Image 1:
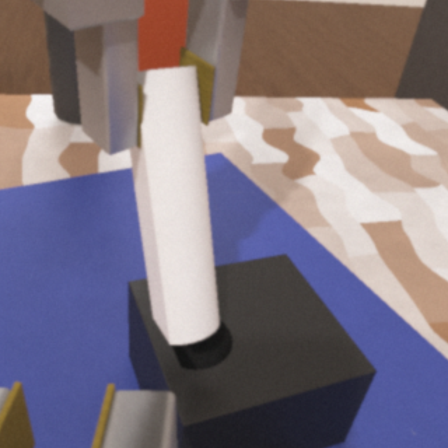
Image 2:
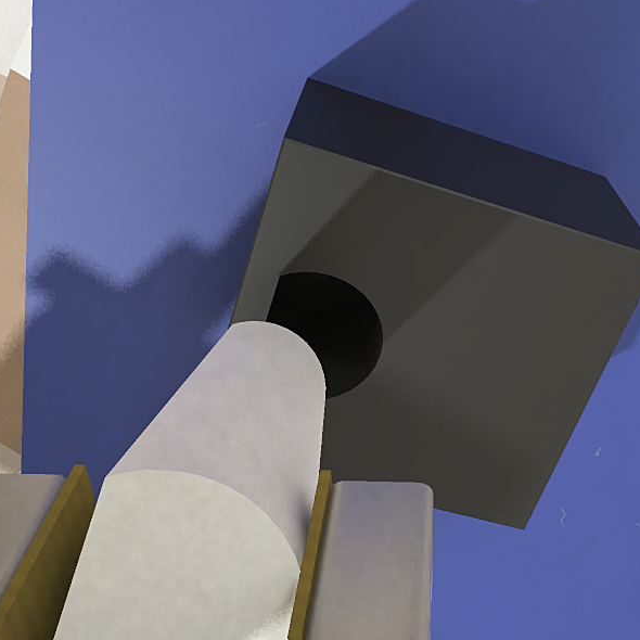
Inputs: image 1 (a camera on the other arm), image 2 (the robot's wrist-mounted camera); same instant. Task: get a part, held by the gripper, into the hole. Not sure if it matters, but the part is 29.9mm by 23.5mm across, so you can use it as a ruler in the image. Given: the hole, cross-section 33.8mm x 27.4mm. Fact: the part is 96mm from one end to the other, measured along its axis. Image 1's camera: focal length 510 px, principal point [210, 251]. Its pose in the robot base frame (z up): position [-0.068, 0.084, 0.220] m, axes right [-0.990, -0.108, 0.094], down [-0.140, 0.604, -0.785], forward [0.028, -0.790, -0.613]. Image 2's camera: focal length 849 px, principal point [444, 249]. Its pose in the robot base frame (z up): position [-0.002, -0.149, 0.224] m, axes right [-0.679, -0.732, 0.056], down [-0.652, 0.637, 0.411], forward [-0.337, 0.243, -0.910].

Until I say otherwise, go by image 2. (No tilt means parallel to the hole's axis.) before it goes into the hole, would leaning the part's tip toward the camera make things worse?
no
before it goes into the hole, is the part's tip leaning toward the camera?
no
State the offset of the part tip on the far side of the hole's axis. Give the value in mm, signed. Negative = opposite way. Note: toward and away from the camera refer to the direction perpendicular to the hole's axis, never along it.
5
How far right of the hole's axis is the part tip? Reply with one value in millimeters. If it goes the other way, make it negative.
-9
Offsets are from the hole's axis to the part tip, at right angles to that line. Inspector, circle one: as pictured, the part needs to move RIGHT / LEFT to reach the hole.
Right
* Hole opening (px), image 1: [194, 338]
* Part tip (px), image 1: [181, 325]
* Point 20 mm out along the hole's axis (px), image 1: [197, 305]
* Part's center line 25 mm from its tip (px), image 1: [174, 266]
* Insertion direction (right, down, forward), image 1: [-0.09, 0.78, 0.61]
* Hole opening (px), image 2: [308, 338]
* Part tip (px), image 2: [254, 391]
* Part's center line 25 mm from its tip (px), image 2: [239, 423]
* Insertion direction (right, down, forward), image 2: [-0.06, -0.41, 0.91]
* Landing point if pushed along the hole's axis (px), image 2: [265, 349]
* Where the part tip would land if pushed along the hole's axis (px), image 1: [179, 353]
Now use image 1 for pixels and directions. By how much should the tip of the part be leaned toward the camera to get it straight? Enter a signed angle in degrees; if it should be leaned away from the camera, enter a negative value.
-18°
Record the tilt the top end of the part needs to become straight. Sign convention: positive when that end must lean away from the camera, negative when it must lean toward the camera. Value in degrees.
-18°
